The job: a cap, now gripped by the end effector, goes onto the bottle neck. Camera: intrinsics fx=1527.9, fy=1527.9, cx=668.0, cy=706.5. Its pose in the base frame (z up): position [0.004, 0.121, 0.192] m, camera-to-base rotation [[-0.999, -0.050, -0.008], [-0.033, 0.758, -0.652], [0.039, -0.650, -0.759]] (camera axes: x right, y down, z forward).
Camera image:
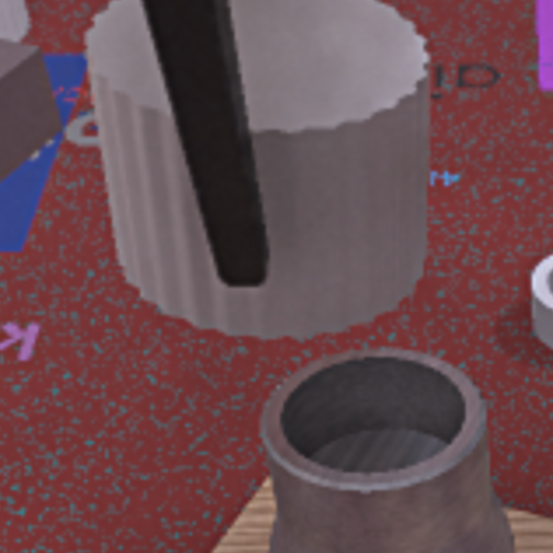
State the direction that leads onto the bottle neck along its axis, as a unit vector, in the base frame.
[0.00, 0.00, -1.00]
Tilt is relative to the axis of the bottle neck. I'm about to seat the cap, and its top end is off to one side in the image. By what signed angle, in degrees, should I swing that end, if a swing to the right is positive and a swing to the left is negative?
-5°
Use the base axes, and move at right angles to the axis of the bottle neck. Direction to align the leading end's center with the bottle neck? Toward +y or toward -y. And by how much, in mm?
1.6 mm -y
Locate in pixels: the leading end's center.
[275, 249]
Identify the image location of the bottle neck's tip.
[373, 412]
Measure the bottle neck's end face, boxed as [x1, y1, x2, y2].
[264, 347, 481, 484]
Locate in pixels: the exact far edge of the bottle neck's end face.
[362, 348]
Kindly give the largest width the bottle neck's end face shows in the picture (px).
217
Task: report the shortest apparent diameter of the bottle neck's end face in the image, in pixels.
135
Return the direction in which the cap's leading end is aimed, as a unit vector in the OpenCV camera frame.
[-0.13, 0.65, 0.75]
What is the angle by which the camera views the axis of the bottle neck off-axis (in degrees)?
52
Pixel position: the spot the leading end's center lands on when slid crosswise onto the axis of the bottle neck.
[351, 245]
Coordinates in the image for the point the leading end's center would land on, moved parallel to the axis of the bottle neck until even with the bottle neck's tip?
[305, 417]
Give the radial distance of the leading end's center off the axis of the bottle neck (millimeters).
9.1
